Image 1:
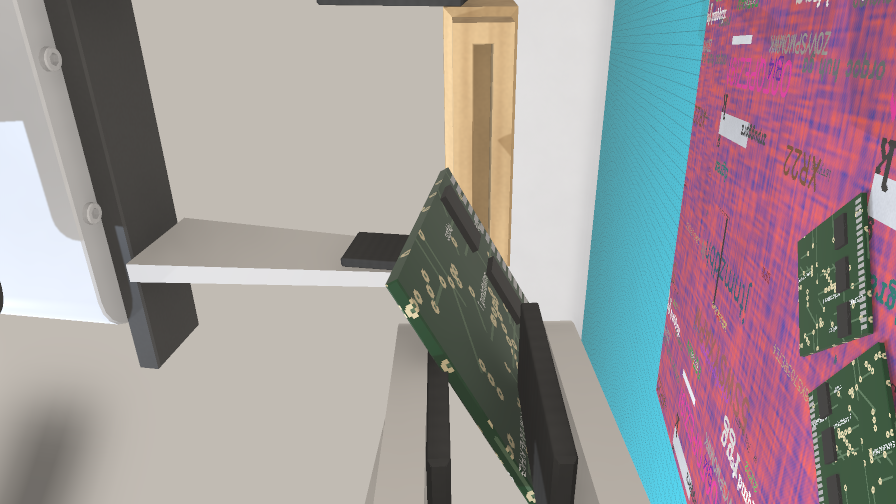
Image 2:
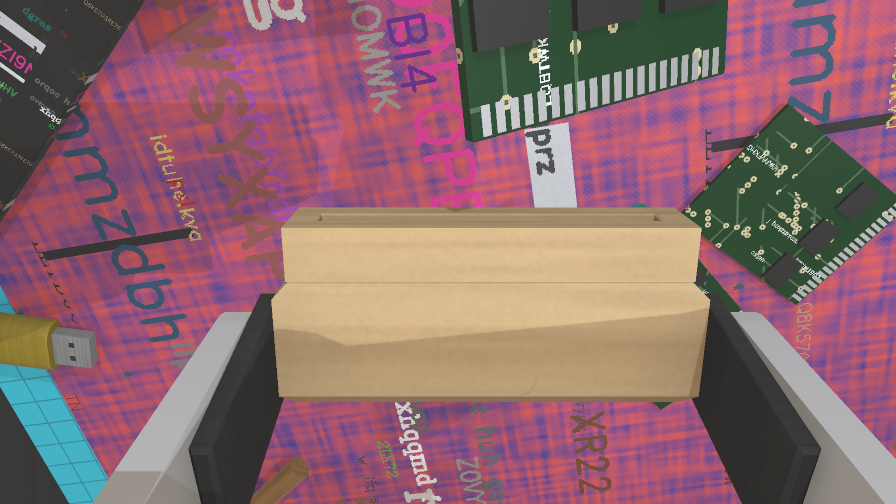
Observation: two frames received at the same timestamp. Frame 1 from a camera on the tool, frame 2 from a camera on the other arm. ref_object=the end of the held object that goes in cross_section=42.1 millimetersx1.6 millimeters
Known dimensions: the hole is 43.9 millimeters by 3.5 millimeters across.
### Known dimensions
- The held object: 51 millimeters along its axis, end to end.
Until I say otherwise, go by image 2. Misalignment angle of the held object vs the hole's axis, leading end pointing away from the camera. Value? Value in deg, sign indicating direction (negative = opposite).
7.8

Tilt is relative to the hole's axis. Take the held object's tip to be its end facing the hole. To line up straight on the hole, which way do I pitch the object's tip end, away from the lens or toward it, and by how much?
Toward the lens, 7.8°

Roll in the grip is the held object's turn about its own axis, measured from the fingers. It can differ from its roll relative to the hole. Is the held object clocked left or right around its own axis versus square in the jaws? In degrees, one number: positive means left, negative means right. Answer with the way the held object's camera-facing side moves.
-30.1

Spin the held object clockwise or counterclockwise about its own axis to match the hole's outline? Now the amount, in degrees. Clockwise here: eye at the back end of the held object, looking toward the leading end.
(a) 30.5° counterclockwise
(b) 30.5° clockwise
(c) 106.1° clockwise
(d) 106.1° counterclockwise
b

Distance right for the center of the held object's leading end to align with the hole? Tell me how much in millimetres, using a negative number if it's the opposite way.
-14.5

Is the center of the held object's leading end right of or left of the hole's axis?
right

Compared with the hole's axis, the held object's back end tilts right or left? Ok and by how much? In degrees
5.4° left

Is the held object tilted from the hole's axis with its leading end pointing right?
yes

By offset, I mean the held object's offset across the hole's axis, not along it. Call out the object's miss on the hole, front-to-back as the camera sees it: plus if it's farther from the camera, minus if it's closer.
+5.3 mm

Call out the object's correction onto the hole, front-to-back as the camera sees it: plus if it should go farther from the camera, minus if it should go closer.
-5.3 mm
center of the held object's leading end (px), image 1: (503, 267)
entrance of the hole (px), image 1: (482, 163)
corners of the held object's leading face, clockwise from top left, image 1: (441, 172), (448, 167), (560, 355), (553, 358)
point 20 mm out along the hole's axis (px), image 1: (489, 204)
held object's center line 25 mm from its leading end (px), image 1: (498, 329)
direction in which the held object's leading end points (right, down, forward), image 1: [0.11, -0.35, 0.93]
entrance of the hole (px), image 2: (488, 217)
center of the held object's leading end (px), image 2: (607, 104)
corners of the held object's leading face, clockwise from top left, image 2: (467, 140), (714, 73), (723, 74), (474, 143)
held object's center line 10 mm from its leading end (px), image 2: (605, 23)
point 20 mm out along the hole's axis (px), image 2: (491, 56)
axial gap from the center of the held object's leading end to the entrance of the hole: 14.0 mm
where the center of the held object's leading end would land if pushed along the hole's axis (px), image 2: (600, 211)
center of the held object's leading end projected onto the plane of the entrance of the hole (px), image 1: (497, 234)
